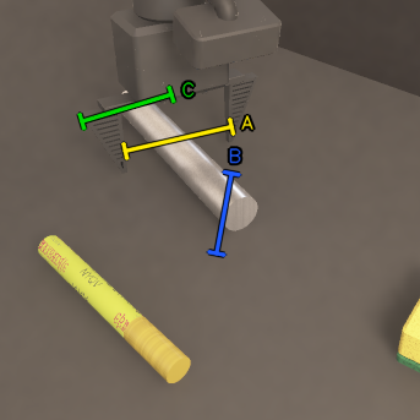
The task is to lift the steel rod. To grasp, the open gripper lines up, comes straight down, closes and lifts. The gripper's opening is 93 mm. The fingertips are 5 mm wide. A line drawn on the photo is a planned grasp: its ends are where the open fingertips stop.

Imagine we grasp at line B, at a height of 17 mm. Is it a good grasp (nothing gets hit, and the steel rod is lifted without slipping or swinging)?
No
